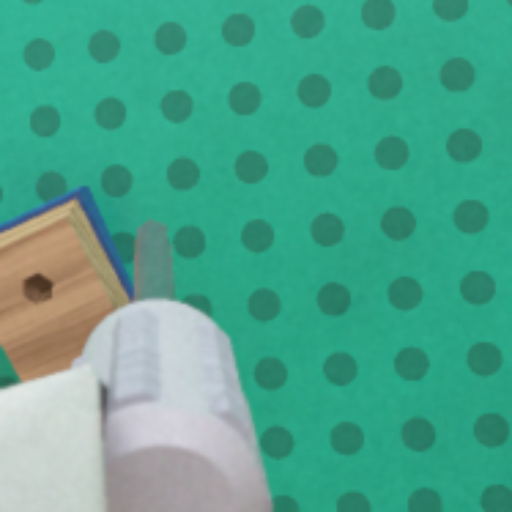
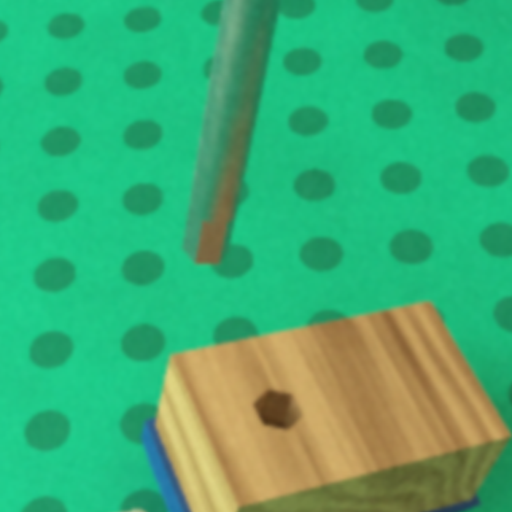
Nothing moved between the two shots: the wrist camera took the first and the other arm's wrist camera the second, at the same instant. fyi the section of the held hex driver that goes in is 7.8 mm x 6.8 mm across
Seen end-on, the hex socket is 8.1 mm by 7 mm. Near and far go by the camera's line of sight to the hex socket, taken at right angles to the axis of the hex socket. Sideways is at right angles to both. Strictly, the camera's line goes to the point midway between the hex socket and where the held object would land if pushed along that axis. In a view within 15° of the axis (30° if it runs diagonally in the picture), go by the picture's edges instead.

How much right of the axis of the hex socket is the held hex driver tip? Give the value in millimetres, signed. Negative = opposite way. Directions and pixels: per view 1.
20.7
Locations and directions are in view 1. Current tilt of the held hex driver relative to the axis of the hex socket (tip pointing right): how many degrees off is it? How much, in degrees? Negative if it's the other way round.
-3
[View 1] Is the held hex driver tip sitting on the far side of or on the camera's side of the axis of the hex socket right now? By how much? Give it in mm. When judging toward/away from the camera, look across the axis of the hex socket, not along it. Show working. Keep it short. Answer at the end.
View 1: tip at [152, 235], hex socket at [37, 288]
View 2: tip at [205, 251], hex socket at [278, 409]
Let g be the gap along the axis, d the offset away from view 1's camera, and s the offset to the right in view 1
s ≈ 20.7 mm
In view 1 it looks -22.6 mm out along the axis: 0.35 g + 0.93 d - 0.11 s = -22.6
In view 2 it looks 20.6 mm out along the axis: 0.61 g - 0.11 d + 0.79 s = 20.6
Solving: g = 2.8 mm, d = -22.9 mm
So: 22.9 mm to the camera's side
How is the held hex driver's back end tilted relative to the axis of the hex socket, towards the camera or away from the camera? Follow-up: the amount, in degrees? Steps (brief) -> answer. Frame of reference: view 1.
If it were straight, the held hex driver would be seen about 16° from end-on
It's seen about 14° from end-on
Its back end leans 16 - 14 = 2° towards the camera, so its tip points away from the camera
So: 2° towards
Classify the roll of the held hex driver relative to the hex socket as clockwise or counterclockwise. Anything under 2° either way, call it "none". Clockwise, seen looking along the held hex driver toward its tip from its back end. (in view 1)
counterclockwise
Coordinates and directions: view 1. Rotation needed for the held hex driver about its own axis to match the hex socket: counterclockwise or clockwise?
clockwise
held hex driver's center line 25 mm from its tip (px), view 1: [153, 263]
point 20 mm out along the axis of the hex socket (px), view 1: [23, 317]
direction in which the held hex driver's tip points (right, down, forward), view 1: [-0.01, -0.22, 0.97]
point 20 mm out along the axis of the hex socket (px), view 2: [306, 328]
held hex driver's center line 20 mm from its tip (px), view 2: [222, 157]
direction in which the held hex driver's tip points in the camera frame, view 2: [-0.15, 0.65, 0.74]
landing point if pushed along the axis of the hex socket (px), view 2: [202, 264]
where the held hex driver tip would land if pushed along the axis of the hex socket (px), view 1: [153, 231]
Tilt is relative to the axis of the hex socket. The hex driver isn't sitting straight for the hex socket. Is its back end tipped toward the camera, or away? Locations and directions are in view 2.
Away
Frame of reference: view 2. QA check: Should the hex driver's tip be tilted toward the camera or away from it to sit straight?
The tip should be tilted 3° away from the camera.
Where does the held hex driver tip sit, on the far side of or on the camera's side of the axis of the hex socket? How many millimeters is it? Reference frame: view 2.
25.0 mm to the far side
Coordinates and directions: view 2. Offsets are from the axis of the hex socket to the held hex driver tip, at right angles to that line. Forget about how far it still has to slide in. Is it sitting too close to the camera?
No
